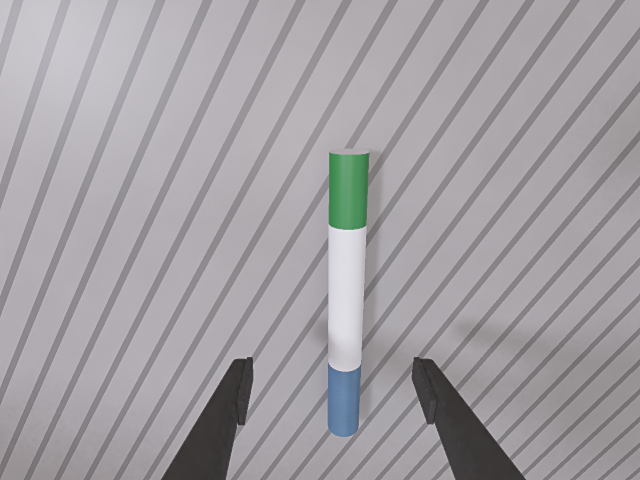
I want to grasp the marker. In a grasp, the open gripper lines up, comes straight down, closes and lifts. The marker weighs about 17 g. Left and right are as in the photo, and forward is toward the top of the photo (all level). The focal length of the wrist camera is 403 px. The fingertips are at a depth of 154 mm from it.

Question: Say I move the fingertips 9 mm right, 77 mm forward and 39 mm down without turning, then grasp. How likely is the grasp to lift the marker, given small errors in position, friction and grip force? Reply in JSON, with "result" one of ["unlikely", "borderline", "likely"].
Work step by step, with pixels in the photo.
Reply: Open fingertips: [277, 147] and [426, 149]
Their height above the table: 3 mm
Way in: clear.
The fingers overlap it by 13 mm from their tips.
Width at the pads: 15 mm
Once gripped, the pads press on it head-on.
Weight: about 17 g
Center of mass: [345, 307], 69 mm horizontally from the middle of where it's gripped
The pads can hold that.
Answer: {"result": "likely"}
